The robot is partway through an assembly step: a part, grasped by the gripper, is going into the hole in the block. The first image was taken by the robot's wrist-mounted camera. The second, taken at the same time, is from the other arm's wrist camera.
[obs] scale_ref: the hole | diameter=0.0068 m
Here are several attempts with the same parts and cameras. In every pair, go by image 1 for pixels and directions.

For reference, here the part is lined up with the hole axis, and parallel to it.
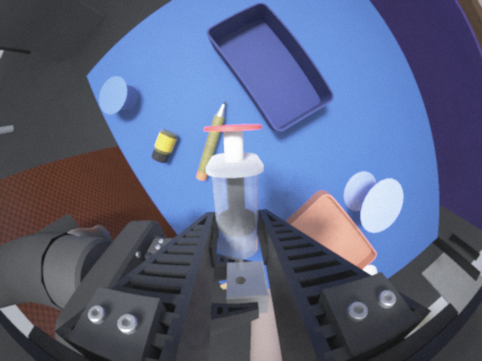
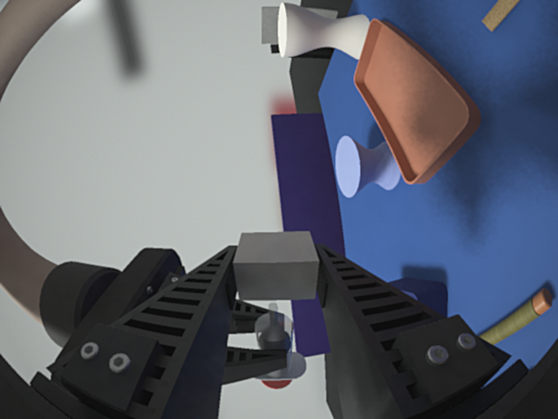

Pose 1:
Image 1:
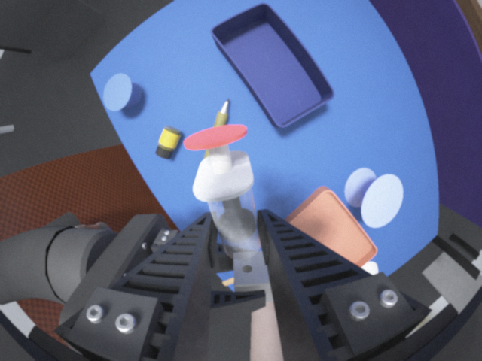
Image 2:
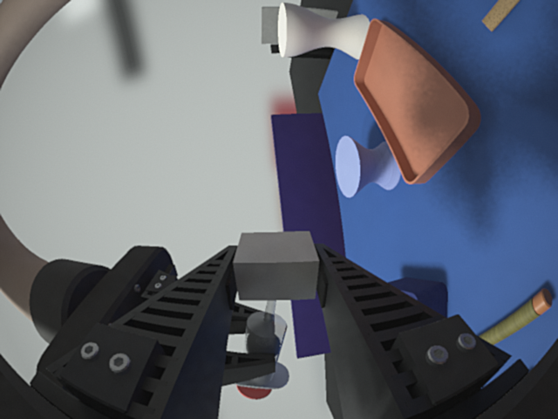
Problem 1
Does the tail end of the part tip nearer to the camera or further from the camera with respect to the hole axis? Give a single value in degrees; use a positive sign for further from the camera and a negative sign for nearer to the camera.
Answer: -11.2
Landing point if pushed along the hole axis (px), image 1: [247, 269]
